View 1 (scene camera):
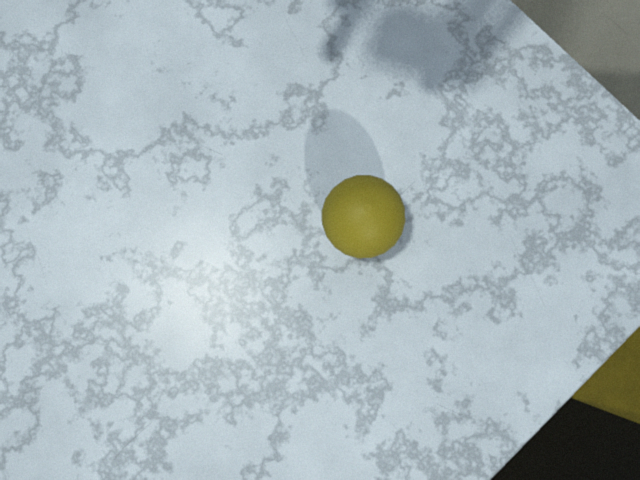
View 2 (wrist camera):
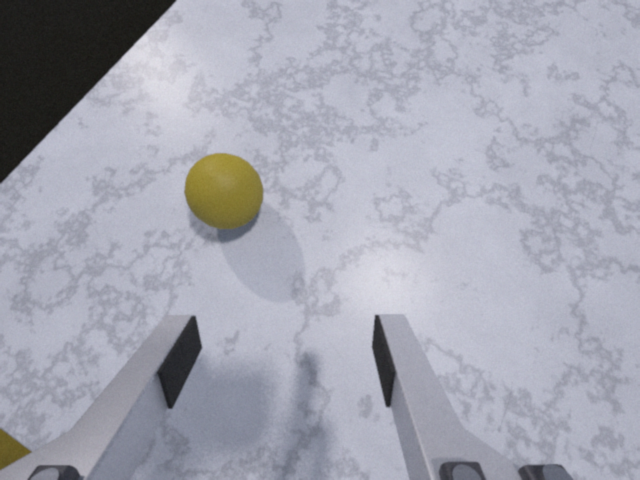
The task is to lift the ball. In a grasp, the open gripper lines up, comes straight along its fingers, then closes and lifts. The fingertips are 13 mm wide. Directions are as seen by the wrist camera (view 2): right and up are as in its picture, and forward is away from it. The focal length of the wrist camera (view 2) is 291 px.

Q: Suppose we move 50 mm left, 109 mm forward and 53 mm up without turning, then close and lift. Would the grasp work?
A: Yes.

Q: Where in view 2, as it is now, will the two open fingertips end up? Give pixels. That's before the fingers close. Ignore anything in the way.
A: (192, 206) and (272, 206)
